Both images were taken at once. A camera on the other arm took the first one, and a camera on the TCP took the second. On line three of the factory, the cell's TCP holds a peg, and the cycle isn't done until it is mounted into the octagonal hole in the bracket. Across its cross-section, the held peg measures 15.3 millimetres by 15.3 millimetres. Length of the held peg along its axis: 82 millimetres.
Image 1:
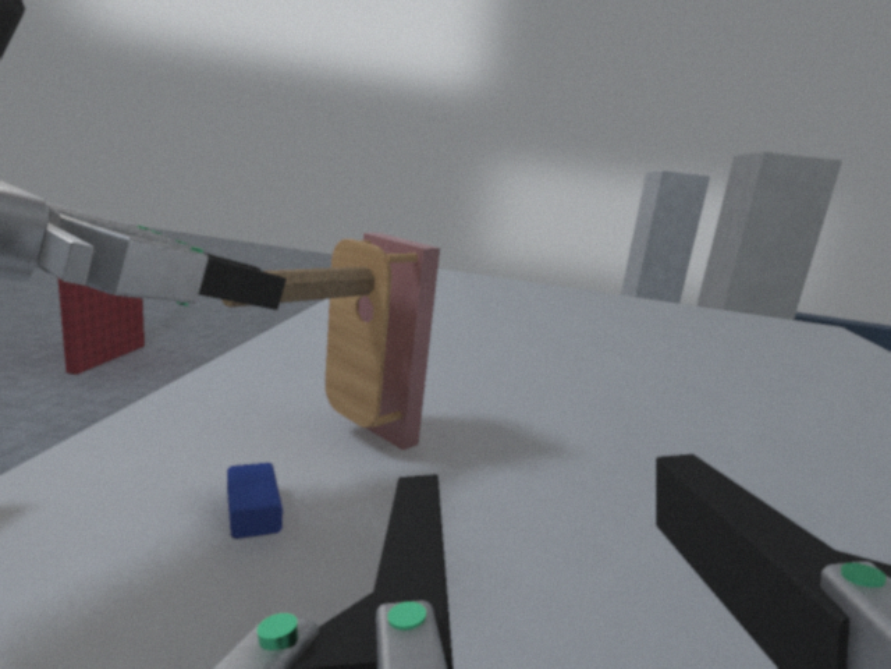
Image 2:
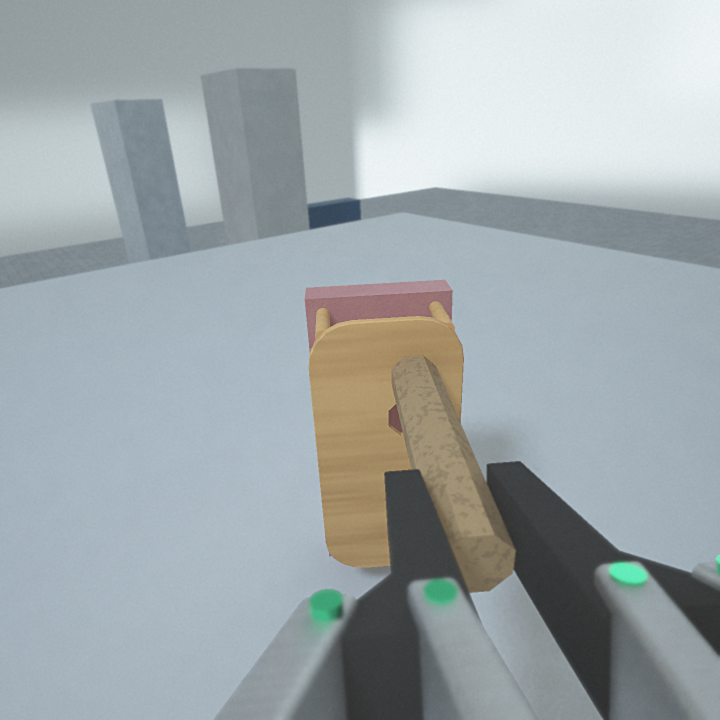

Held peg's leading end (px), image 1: [366, 280]
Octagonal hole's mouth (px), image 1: [364, 309]
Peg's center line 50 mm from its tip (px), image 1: [287, 286]
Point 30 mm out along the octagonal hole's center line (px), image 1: [320, 315]
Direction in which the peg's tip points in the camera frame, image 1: [0.68, -0.13, 0.72]
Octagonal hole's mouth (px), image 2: [410, 417]
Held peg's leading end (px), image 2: [413, 375]
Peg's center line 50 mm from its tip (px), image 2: [443, 465]
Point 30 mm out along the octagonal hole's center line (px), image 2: [424, 470]
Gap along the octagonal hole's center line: 1 mm
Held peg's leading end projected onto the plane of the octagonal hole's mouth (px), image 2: [413, 374]
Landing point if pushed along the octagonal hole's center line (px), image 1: [367, 280]

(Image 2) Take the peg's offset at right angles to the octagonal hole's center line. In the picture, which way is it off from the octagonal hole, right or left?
right

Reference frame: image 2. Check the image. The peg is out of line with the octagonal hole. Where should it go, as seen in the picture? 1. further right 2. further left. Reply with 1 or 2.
2

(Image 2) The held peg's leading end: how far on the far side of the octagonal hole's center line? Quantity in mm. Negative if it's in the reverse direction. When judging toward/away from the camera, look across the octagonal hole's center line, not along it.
-17

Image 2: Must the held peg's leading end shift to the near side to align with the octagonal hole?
No

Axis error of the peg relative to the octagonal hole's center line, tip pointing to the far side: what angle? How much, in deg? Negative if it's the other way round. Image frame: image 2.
0

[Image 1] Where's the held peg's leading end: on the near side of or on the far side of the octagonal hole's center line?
Near side

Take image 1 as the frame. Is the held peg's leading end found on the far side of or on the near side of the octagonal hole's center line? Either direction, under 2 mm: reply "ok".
Near side
